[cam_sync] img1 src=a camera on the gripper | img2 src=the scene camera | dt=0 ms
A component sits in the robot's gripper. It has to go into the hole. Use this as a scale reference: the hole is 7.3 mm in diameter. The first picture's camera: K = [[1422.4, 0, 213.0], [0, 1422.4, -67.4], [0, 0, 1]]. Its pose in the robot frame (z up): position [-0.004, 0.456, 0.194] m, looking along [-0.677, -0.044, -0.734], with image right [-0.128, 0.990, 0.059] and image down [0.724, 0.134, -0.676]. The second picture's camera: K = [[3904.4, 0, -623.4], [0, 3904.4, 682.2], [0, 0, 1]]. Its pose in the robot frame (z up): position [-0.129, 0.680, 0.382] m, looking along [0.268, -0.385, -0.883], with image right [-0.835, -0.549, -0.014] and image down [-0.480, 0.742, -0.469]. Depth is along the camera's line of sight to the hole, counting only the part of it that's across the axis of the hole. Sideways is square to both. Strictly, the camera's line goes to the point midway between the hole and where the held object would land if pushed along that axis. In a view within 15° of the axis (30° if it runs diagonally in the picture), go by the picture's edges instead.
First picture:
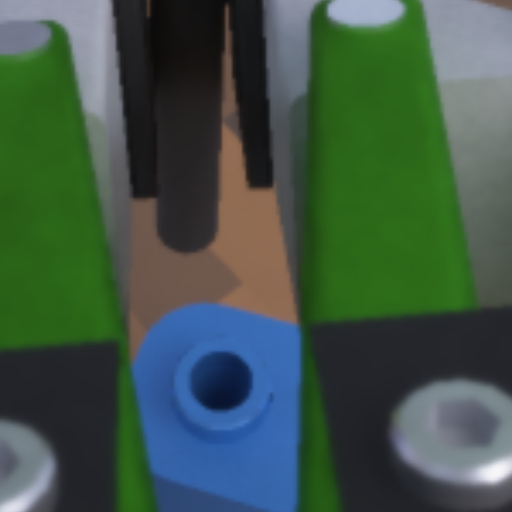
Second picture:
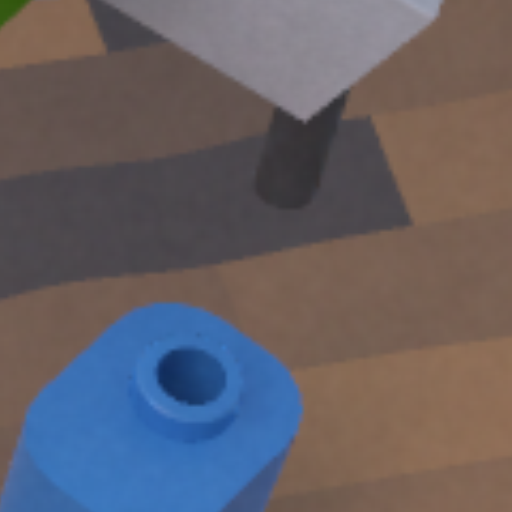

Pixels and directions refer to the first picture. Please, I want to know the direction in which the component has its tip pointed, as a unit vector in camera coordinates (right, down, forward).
[-0.02, 0.67, 0.75]
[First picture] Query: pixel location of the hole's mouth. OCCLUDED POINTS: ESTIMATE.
[220, 380]
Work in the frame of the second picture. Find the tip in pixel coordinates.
[285, 184]
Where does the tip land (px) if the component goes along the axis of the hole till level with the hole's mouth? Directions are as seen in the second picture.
[218, 361]
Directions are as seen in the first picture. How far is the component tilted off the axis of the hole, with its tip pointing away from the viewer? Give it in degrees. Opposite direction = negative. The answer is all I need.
2
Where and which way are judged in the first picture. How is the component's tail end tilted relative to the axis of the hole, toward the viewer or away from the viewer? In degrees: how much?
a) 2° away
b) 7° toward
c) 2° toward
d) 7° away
c
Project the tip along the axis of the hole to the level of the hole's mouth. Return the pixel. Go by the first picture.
[194, 365]
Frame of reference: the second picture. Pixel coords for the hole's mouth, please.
[191, 376]
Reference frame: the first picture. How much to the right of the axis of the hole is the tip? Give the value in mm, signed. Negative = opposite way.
-2.9
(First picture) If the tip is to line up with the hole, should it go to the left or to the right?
right
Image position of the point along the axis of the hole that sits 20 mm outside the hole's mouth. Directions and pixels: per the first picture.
[218, 289]
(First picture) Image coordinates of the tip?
[187, 225]
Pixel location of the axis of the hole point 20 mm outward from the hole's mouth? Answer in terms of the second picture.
[235, 257]
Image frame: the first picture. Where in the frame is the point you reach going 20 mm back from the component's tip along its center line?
[187, 109]
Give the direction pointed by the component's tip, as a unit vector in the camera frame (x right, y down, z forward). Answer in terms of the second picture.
[0.01, 0.51, 0.86]
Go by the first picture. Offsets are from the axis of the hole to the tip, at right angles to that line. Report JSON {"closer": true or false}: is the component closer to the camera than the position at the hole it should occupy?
{"closer": false}
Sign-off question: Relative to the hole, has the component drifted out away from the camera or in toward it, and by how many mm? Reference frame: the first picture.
Out away from the camera, 2.0 mm
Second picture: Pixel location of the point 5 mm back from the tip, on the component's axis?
[295, 151]
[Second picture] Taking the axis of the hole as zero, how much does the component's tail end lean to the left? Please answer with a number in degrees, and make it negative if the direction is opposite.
2
